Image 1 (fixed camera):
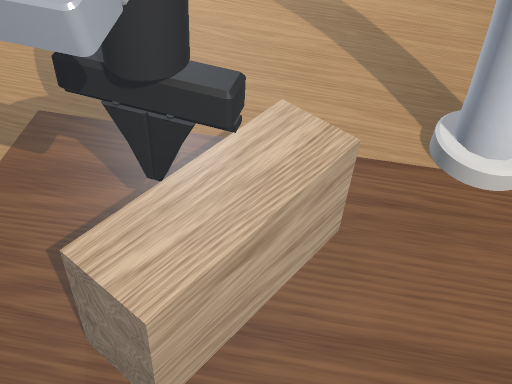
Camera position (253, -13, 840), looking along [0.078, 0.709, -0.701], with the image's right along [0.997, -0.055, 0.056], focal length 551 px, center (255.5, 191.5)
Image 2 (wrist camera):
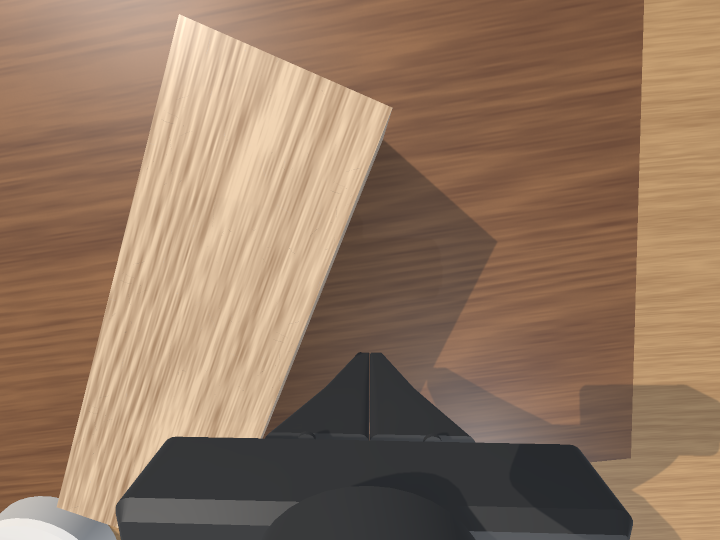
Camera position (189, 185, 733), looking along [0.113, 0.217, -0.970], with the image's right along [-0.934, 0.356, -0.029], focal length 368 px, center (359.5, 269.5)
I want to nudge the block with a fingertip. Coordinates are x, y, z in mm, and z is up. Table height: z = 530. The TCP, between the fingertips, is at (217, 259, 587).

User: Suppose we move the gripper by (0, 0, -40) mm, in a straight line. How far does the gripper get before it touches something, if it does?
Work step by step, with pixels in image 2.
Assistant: Path of the gripper's tip: (369, 365) to (370, 328)
Height above the table: 57 mm to 17 mm
After 25 mm, the body of the gripper hits the block at (219, 416).
Answer: About 25 mm
